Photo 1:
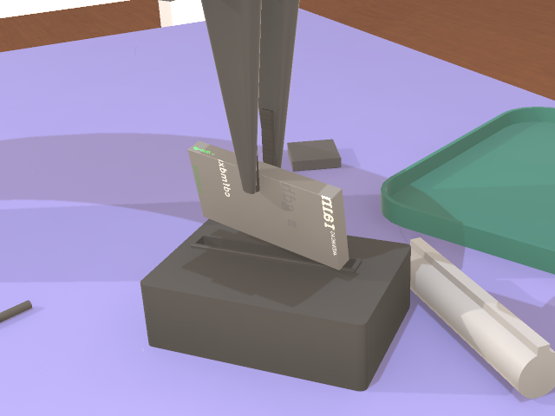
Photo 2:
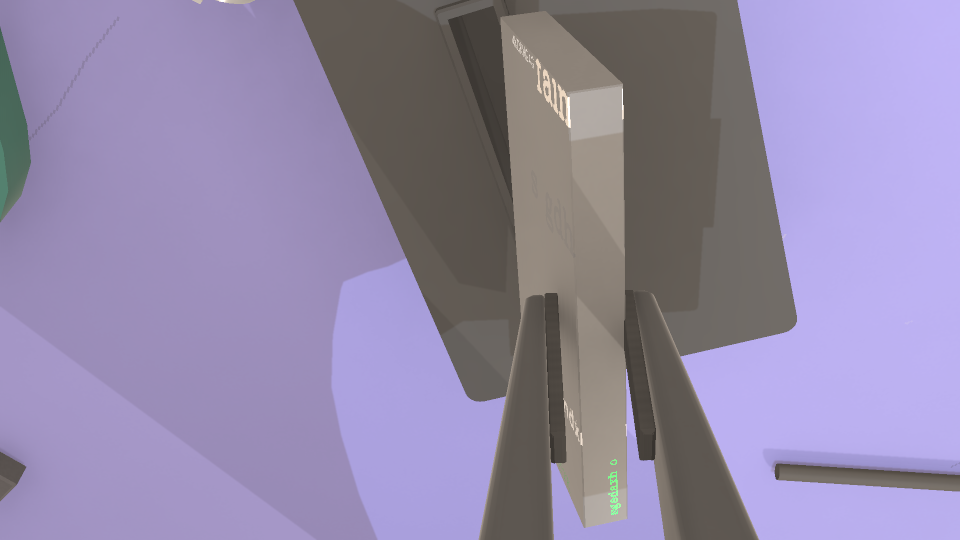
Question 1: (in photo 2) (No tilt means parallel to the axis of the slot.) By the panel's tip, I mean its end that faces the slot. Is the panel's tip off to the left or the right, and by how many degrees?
The left, 14°
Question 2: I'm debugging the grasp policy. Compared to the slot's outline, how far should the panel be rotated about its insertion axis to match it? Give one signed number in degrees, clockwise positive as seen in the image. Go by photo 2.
-14°
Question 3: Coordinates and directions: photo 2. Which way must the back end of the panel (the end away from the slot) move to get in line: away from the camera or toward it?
Away from the camera
